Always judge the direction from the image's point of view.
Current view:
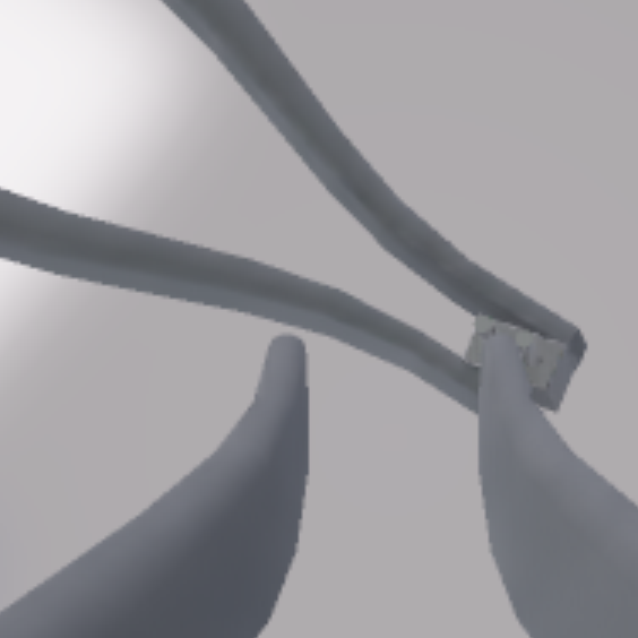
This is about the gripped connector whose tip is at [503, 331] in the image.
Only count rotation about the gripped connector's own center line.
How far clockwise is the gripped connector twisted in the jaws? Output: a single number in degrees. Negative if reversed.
-10.4
